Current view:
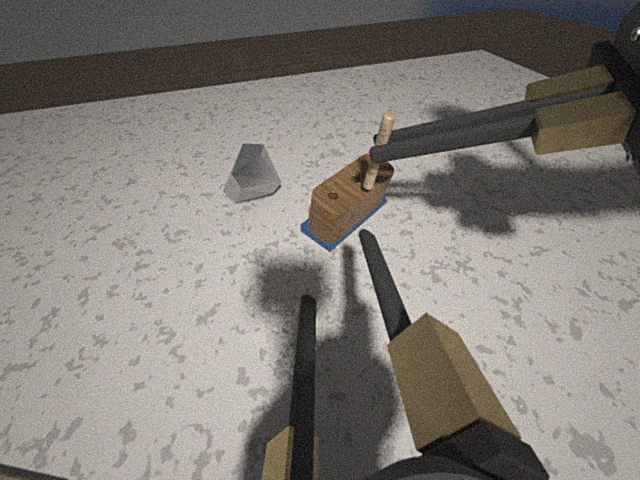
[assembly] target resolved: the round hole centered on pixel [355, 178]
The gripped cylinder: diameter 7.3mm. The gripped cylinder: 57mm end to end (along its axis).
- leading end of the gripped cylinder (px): (367, 186)
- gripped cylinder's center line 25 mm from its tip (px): (375, 159)
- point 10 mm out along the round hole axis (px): (358, 169)
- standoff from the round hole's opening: 6.7 mm
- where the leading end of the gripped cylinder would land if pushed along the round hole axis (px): (365, 192)
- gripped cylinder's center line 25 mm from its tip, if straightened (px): (377, 159)
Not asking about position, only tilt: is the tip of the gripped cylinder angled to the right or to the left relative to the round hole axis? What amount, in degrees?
2° right
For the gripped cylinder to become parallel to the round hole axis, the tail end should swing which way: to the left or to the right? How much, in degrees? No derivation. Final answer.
2° right
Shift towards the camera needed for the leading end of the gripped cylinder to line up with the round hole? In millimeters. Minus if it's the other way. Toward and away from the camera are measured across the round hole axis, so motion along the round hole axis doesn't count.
-11.4
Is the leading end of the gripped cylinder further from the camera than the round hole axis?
no
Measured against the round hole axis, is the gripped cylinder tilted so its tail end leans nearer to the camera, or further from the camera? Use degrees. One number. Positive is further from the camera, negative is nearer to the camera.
-1
